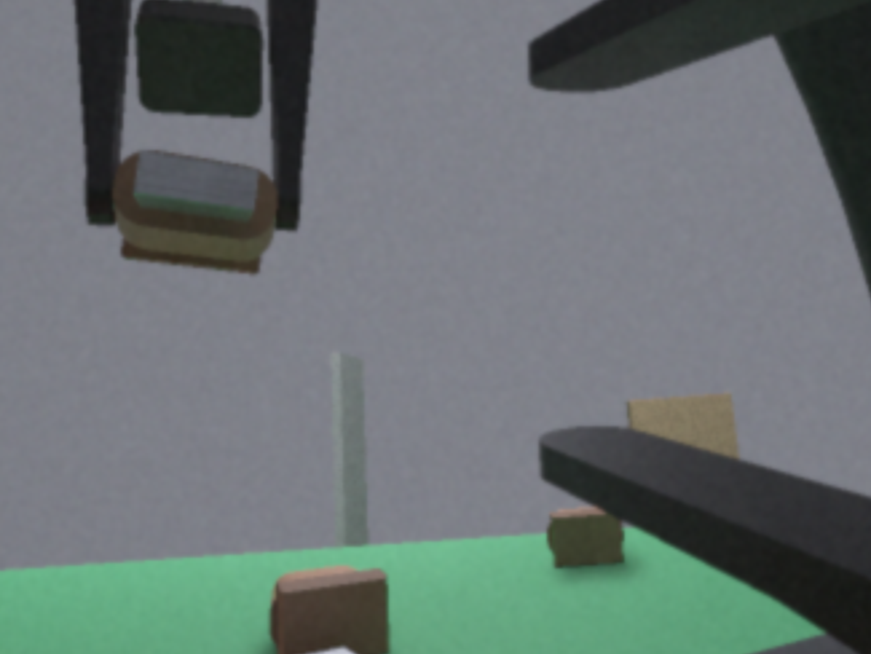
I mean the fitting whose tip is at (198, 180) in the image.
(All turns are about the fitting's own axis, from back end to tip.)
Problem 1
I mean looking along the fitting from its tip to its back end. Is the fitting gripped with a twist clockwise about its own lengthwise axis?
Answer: Yes
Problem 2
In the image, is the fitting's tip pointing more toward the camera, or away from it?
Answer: Toward
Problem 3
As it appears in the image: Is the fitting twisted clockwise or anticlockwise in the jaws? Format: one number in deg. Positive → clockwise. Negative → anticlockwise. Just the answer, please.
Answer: 7
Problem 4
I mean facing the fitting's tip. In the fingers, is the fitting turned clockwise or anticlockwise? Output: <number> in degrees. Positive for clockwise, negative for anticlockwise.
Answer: 7
